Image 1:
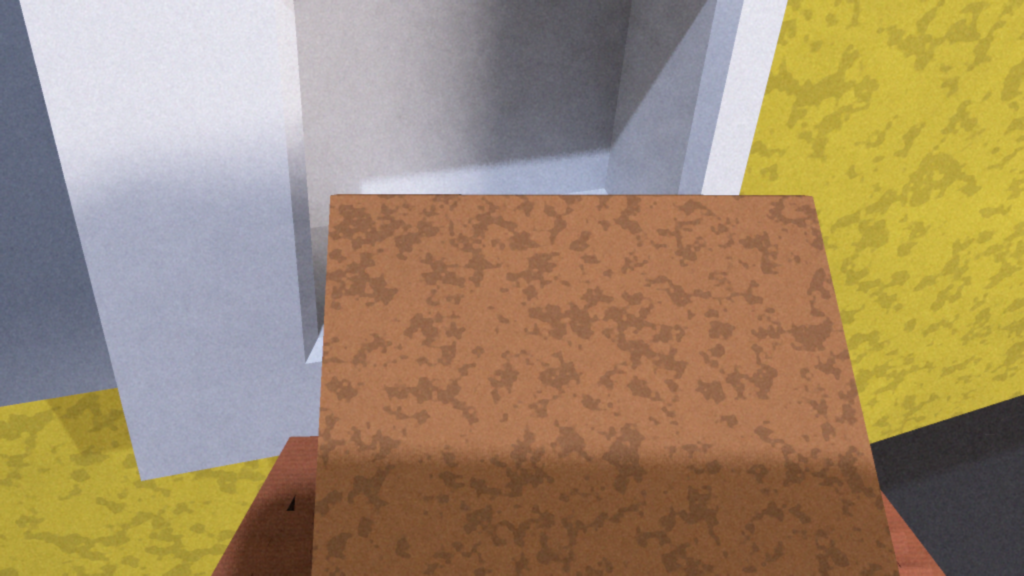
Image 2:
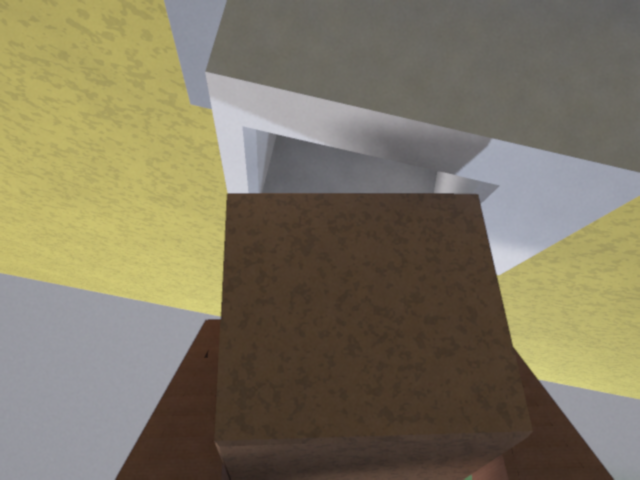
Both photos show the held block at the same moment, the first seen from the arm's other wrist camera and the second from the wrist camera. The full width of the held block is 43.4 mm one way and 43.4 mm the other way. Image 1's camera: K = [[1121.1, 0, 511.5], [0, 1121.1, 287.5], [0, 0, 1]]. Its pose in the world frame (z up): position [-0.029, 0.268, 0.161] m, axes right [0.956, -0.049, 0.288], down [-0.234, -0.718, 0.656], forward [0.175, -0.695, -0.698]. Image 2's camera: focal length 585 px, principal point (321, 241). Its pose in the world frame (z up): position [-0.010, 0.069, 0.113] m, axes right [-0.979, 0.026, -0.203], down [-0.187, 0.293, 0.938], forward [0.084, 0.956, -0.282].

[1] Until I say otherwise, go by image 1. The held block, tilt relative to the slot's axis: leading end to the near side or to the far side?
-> near side
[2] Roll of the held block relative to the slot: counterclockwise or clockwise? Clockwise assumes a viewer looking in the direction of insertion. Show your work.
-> Across its leading end, its midline runs from (351, 314) to (747, 311)
Matched to the slot, that would run from (351, 309) to (744, 316)
So it's rolled about 3° counterclockwise
Answer: counterclockwise
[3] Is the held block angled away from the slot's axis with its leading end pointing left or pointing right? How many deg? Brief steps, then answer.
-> Leading end at (552, 313)
20 mm back along its center line: (565, 491)
If it were straight, that would be at (619, 456)
The difference has a component of 64.9 px left
At about 10.51 px/mm, that's 64.9 / 10.51 = 6.2 mm
Its back end leans asin(6.2 / 20) = 18° that way, so its leading end points right
Answer: 18° right
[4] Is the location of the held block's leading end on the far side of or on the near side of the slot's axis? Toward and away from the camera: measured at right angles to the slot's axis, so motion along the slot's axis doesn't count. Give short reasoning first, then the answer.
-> Image 1: leading end at (552, 313), slot at (511, 175)
Image 2: leading end at (342, 254), slot at (353, 200)
Let g be the gap along the axis, d the offset away from image 1's camera, and s the offset to the right in image 1
s ≈ -2.5 mm
In image 1 it looks 14.9 mm out along the axis: 0.65 g + 0.76 d + 0.01 s = 14.9
In image 2 it looks 11.2 mm out along the axis: 0.93 g - 0.34 d + 0.12 s = 11.2
Solving: g = 14.9 mm, d = 6.9 mm
Answer: far side
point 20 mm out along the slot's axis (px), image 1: (570, 294)
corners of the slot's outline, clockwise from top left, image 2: (253, 133), (485, 187), (424, 248), (257, 210)
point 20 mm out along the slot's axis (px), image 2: (335, 286)
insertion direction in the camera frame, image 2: [0.20, -0.94, 0.28]
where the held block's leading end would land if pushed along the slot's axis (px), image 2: (356, 188)
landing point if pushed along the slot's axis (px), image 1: (511, 226)
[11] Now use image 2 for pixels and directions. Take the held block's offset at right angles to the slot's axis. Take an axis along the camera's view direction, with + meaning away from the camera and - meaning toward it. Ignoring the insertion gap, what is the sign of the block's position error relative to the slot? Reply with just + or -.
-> -
